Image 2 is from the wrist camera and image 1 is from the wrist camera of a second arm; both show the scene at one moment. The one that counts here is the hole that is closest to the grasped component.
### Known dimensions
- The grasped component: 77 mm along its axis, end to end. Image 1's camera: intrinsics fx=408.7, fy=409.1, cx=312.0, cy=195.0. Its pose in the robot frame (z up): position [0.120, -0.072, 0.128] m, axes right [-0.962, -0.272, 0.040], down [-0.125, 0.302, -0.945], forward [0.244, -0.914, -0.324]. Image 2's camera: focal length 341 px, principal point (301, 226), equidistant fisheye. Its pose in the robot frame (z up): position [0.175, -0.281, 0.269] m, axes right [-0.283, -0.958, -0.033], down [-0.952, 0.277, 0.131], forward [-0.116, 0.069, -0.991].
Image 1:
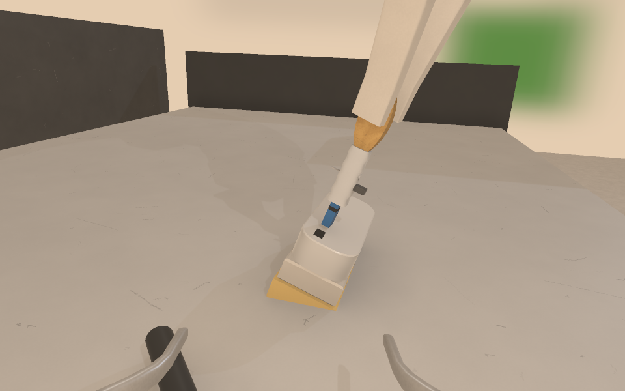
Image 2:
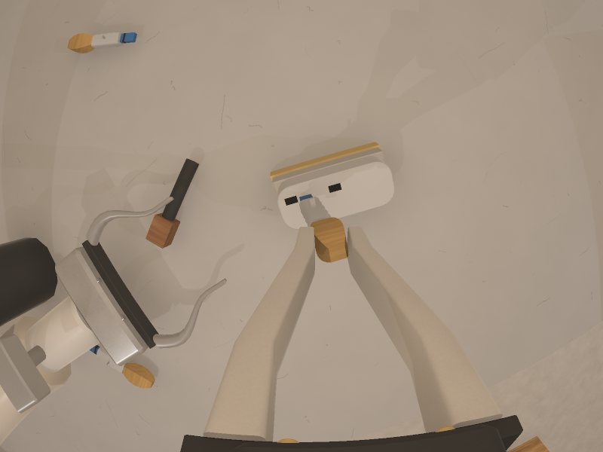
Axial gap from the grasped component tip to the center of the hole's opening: 2 mm
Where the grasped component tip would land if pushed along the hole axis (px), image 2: (305, 197)
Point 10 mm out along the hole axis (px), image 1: (326, 217)
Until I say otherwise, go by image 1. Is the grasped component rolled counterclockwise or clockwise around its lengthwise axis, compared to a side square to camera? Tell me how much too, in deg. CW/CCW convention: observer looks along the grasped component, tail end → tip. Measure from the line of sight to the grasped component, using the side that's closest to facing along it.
Hard to tell from this view: somewhere between 33.0 degrees clockwise and 1.0 degrees clockwise. A closer look or another angle would help.
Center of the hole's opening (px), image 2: (291, 200)
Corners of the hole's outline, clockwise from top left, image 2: (284, 199), (296, 195), (298, 202), (286, 205)
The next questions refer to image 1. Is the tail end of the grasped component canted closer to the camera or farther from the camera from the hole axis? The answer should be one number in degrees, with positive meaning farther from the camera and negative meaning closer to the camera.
7.2
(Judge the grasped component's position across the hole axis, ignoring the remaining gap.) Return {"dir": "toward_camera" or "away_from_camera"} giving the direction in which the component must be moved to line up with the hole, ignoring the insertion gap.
{"dir": "toward_camera"}
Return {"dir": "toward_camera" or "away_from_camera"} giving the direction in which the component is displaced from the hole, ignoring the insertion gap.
{"dir": "away_from_camera"}
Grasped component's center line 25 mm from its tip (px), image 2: (313, 212)
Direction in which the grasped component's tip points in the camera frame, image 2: [-0.18, -0.41, 0.90]
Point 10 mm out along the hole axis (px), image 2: (291, 206)
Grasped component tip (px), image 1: (326, 224)
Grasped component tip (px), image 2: (305, 198)
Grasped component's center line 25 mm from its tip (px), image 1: (345, 183)
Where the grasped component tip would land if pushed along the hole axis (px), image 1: (325, 227)
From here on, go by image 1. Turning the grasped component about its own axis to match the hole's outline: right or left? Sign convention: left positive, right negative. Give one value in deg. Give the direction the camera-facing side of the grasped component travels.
-4.3
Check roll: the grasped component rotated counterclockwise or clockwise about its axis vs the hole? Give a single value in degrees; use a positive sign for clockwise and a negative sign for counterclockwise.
4.3
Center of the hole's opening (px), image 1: (319, 233)
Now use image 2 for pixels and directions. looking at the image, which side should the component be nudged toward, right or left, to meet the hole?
left
